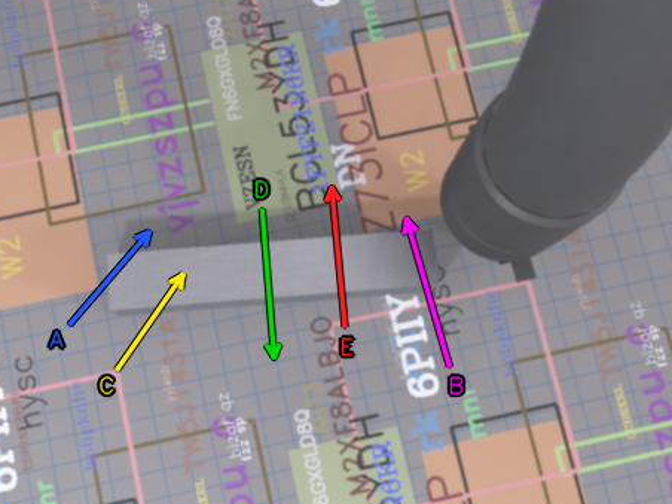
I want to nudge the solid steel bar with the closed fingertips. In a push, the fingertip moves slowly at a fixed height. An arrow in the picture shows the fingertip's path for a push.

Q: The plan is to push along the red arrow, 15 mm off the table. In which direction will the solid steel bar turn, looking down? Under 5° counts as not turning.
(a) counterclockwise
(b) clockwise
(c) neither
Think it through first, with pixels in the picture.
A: The push goes from (344, 326) to (331, 187).
In the picture, it goes mostly up.
The center of mass is at (272, 273).
The push's line passes right of the center of mass.
Pushing up, right of the center of mass, turns it counterclockwise.
Answer: a
